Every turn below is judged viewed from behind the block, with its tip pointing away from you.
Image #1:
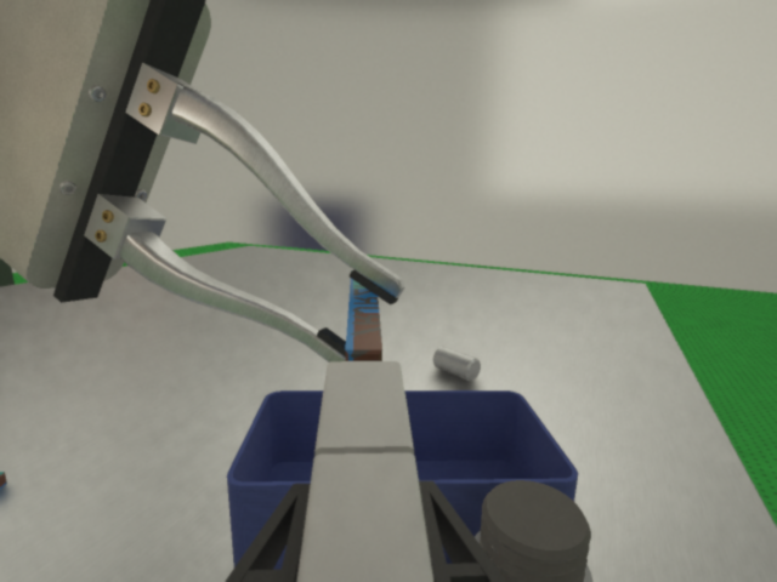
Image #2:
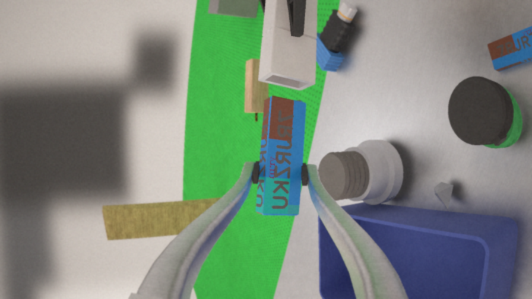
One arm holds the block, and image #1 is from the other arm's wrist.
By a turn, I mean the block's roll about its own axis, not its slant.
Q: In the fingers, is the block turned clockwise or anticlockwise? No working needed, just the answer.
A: clockwise
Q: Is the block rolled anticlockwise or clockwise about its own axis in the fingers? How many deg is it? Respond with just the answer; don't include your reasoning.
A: clockwise, 27°
